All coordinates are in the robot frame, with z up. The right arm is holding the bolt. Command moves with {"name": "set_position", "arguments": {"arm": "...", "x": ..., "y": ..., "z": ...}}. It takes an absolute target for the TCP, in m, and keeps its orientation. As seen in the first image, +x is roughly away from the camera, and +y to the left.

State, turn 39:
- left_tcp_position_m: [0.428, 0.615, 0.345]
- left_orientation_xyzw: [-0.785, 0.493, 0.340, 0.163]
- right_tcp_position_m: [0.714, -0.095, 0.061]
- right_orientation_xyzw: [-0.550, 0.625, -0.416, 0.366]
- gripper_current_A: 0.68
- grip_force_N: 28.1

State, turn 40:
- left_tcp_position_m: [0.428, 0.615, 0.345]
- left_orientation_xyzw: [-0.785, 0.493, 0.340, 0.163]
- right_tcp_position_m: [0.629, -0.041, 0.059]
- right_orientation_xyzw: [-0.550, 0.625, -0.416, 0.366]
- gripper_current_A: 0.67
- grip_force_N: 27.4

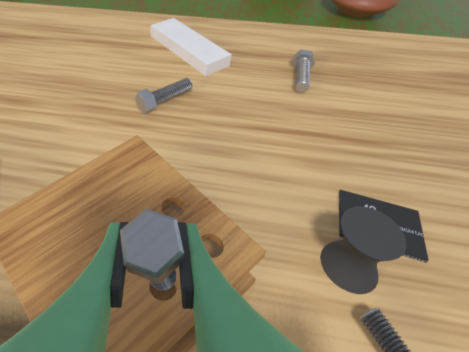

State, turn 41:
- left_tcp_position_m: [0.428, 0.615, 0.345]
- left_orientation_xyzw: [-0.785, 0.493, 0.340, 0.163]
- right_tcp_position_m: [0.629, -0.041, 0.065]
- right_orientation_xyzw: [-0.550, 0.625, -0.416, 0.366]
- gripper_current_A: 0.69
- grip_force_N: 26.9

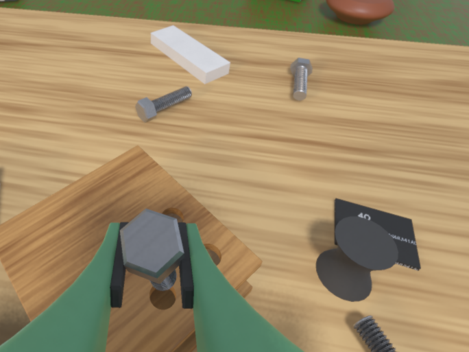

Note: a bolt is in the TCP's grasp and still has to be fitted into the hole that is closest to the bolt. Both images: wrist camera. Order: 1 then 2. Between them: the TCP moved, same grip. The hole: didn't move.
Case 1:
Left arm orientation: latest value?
[-0.785, 0.493, 0.340, 0.163]
